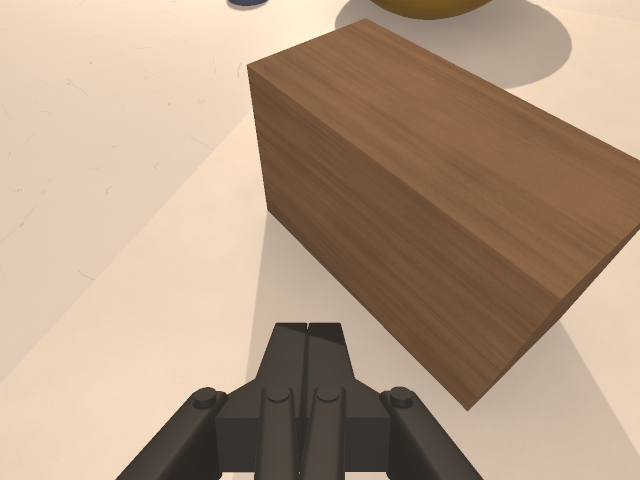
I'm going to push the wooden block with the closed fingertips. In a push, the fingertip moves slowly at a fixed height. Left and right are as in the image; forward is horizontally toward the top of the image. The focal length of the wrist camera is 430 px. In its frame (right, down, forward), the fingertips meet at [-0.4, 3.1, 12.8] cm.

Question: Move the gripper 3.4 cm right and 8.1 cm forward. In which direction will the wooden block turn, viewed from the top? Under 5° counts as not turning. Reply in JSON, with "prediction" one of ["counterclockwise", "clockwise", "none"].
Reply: {"prediction": "clockwise"}
